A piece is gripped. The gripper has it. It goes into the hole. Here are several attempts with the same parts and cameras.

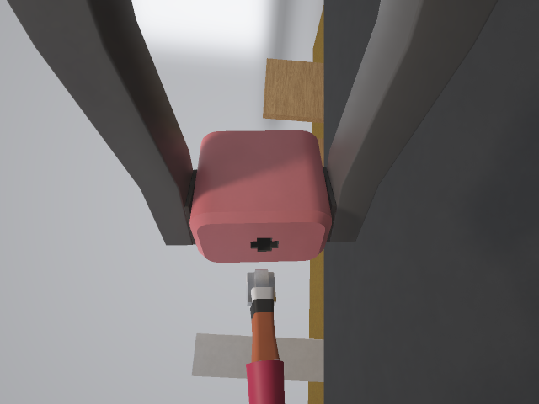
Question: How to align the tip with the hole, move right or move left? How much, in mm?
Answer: Right, 1.7 mm

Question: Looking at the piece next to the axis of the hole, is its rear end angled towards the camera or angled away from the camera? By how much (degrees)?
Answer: Away, 3 degrees

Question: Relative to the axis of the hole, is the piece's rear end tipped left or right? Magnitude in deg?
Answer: Right, 2 degrees

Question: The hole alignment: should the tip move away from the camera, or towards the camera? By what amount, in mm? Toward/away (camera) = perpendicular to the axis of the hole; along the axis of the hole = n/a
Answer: Away, 2.0 mm
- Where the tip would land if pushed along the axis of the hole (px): [259, 242]
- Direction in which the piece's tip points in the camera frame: [-0.07, -0.82, 0.56]
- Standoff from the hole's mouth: 11.1 mm

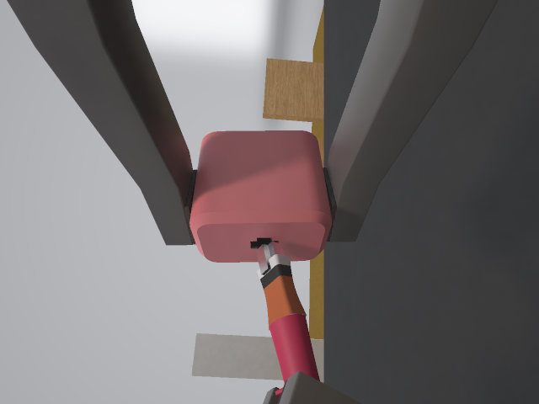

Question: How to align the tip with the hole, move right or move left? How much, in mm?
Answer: Left, 1.5 mm

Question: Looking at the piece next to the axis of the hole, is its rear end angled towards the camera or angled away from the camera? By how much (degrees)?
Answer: Towards, 4 degrees

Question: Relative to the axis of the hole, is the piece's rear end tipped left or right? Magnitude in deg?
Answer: Right, 10 degrees

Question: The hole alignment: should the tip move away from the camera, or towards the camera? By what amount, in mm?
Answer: Away, 0.2 mm
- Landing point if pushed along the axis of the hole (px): [269, 244]
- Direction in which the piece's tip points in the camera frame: [-0.21, -0.74, 0.64]
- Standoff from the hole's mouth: 1.6 mm

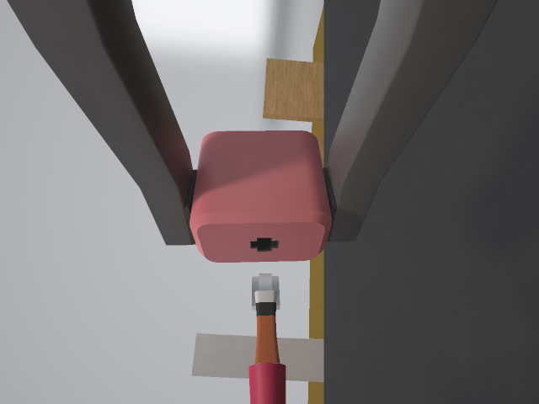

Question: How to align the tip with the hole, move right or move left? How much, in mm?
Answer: 0.0 mm

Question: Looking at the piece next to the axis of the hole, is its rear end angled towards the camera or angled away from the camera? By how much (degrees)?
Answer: 0 degrees

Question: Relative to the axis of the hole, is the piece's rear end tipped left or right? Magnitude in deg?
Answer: 0 degrees

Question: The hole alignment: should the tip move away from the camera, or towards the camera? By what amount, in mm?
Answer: 0.0 mm
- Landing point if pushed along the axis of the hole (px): [264, 244]
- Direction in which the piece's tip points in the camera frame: [-0.03, -0.80, 0.60]
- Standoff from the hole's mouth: 11.7 mm

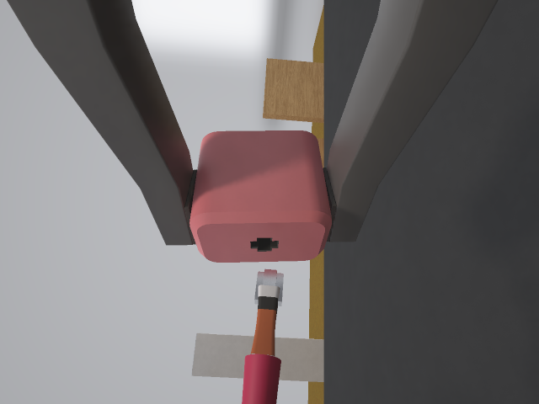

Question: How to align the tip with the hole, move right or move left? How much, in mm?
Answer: Left, 1.7 mm

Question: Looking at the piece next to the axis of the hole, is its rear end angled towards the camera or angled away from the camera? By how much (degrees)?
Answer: Towards, 2 degrees

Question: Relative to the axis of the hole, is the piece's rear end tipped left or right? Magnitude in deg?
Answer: Left, 7 degrees

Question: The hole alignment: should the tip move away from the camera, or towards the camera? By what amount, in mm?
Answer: Towards, 1.6 mm
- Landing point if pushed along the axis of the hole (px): [269, 247]
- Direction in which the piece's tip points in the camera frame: [0.09, -0.78, 0.62]
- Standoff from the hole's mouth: 9.9 mm

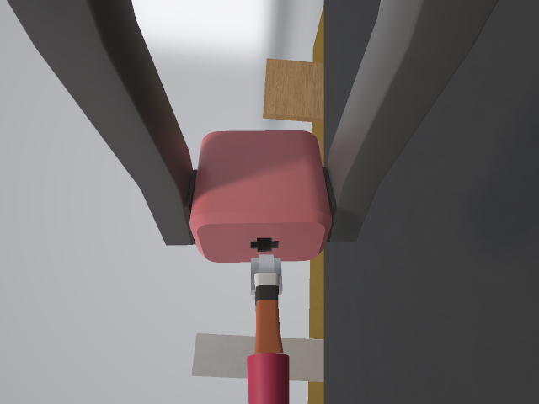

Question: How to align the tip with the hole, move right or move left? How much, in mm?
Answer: Left, 0.2 mm

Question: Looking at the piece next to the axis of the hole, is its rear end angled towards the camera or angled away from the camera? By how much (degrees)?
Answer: 0 degrees

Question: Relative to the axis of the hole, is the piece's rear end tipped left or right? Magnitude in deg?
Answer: 0 degrees

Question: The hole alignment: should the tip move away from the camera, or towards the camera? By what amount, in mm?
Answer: Away, 12.3 mm
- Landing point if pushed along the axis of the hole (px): [264, 224]
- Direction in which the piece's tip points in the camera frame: [-0.03, -0.80, 0.60]
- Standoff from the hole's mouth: 11.9 mm

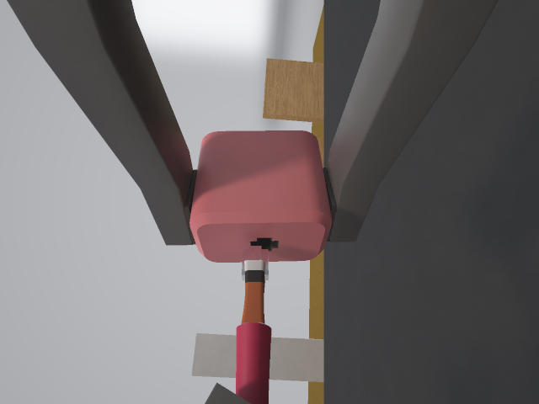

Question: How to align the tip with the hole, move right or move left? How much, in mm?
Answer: Right, 2.8 mm

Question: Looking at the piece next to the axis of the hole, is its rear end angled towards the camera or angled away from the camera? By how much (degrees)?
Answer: Towards, 3 degrees

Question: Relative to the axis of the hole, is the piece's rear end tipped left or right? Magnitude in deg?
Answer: Left, 2 degrees

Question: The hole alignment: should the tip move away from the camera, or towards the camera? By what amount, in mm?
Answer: Away, 0.2 mm
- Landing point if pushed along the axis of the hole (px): [255, 244]
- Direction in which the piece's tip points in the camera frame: [0.00, -0.77, 0.63]
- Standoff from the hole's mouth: 2.7 mm

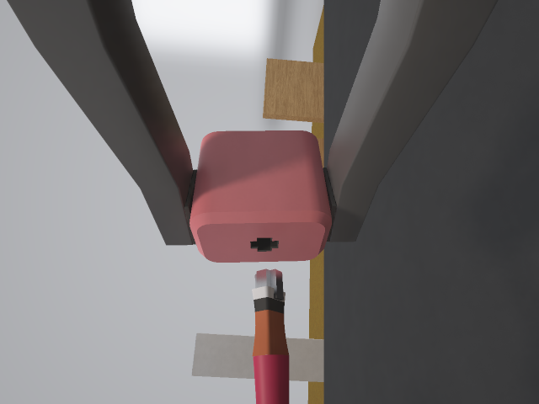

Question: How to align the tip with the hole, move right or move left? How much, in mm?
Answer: Left, 1.0 mm

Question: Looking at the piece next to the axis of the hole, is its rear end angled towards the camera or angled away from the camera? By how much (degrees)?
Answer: Away, 6 degrees

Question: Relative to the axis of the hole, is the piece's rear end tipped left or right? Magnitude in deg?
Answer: 0 degrees

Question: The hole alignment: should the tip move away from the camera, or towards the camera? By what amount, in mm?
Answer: Towards, 3.7 mm
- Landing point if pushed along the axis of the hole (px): [267, 250]
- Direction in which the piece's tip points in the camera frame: [-0.03, -0.86, 0.51]
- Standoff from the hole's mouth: 8.2 mm

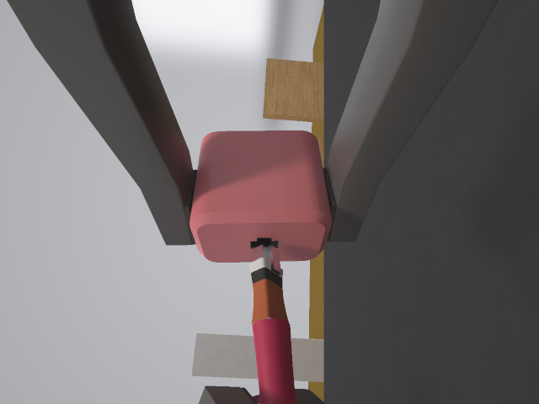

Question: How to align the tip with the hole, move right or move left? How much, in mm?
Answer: 0.0 mm

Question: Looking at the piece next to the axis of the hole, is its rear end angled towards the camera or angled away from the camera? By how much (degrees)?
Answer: Towards, 7 degrees

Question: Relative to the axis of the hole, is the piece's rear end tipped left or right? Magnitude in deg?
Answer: Right, 3 degrees

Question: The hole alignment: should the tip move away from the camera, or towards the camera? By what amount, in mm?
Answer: 0.0 mm
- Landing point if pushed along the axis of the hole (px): [264, 244]
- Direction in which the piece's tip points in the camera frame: [-0.08, -0.73, 0.68]
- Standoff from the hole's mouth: 2.6 mm
